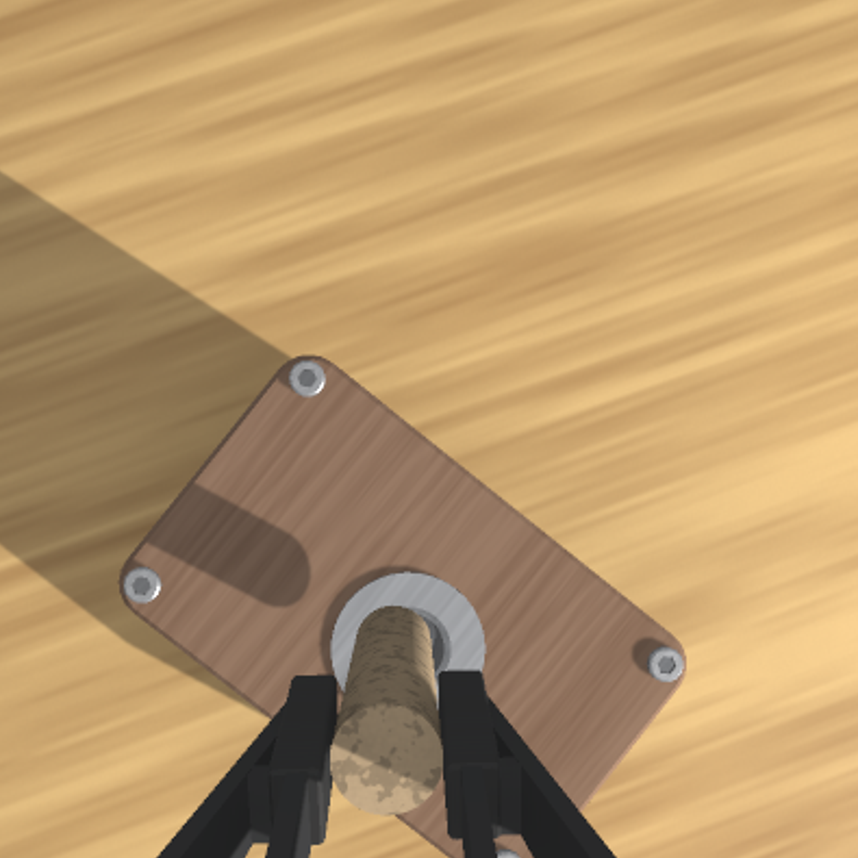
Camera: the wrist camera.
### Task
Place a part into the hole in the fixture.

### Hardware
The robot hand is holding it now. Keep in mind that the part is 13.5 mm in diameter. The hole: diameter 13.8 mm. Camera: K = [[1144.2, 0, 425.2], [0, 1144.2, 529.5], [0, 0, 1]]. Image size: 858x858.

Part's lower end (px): [393, 642]
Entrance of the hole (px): [408, 649]
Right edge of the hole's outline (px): [444, 649]
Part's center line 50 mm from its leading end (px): [389, 715]
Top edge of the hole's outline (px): [408, 613]
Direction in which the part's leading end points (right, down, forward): [-0.02, -0.10, 0.99]

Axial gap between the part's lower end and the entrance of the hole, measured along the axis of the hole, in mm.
Can't tell exactly when looking along the axis: probably 3 to 26 mm. A side view would settle it.
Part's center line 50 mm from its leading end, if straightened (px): [403, 685]
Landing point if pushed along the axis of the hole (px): [391, 635]

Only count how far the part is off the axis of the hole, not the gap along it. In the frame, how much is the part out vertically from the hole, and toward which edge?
2.6 mm, toward the top edge

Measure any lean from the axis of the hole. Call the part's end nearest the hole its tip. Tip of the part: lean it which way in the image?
Left

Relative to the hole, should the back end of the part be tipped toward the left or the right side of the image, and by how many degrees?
Toward the right side, 2 degrees

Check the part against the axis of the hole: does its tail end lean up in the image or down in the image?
Down

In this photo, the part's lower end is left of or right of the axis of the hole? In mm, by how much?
Left, 3.2 mm

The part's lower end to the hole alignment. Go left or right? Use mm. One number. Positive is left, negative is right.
-3.2
